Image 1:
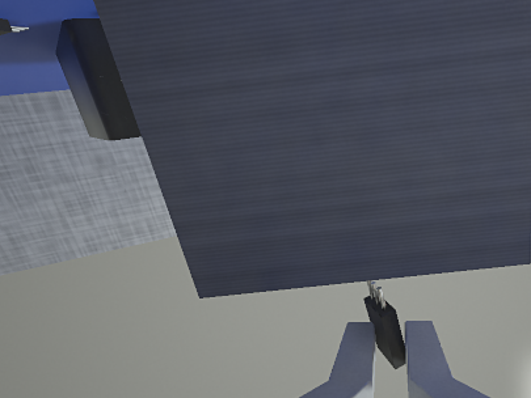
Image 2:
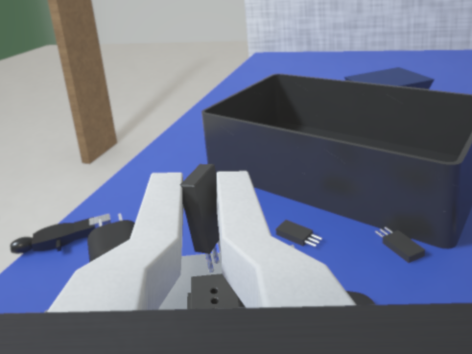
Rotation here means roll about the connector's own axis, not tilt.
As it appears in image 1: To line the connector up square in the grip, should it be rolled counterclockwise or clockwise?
Clockwise

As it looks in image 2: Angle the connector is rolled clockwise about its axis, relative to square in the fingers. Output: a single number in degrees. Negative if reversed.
+27

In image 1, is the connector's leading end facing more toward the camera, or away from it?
Toward

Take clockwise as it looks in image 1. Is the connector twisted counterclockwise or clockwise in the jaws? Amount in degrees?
Counterclockwise, 27°

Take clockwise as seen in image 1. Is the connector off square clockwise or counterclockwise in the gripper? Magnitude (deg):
Counterclockwise, 27°
